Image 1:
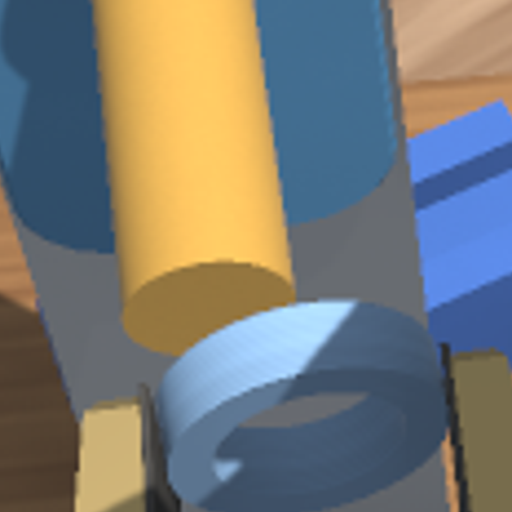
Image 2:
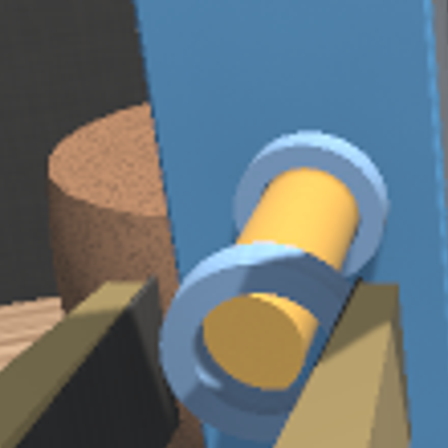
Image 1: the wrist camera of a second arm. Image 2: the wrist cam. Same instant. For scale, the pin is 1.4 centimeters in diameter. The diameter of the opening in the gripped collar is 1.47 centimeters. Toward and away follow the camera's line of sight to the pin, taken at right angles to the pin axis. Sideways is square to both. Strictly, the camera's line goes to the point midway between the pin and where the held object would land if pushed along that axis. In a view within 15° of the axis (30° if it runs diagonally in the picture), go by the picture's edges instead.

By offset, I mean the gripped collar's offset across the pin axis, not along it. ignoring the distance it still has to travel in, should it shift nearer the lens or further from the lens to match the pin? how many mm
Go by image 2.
further from the lens, 10.1 mm
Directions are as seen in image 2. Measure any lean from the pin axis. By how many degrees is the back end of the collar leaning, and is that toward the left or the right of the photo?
3.3°, toward the right.
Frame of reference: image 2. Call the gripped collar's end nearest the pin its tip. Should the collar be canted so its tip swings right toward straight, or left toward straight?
Right
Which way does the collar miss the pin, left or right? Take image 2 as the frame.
right
